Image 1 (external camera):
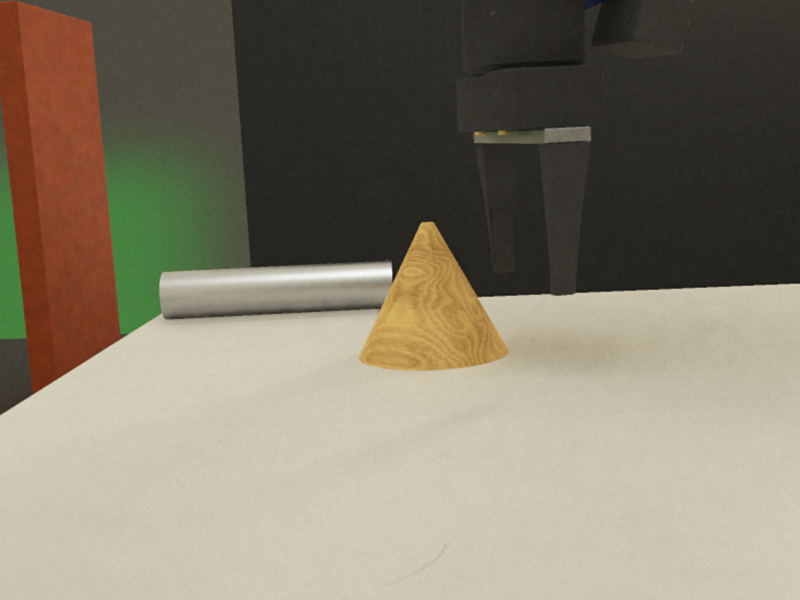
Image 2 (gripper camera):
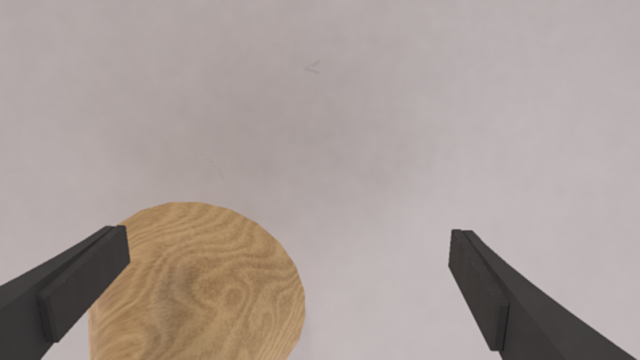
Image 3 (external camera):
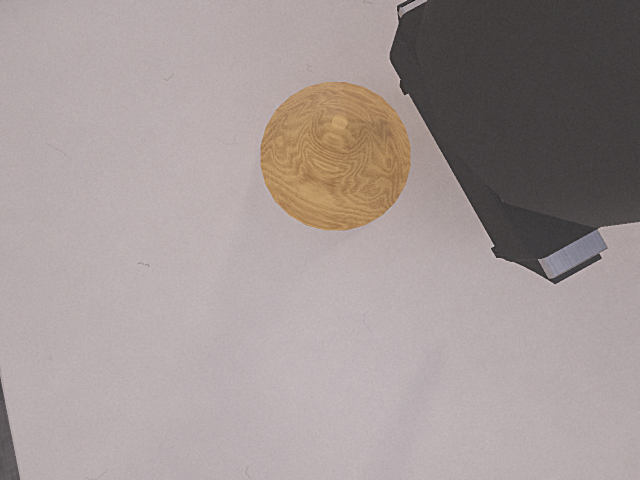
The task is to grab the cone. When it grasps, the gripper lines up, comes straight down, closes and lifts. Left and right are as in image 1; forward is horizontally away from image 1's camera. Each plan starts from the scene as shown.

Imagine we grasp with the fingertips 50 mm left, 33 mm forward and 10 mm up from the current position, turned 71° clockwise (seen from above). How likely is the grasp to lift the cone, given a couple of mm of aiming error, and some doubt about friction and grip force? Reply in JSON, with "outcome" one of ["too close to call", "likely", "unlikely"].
{"outcome": "too close to call"}

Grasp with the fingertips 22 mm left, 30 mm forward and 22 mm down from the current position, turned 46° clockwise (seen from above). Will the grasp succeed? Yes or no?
No

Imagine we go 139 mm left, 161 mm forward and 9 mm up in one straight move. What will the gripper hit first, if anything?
The cone
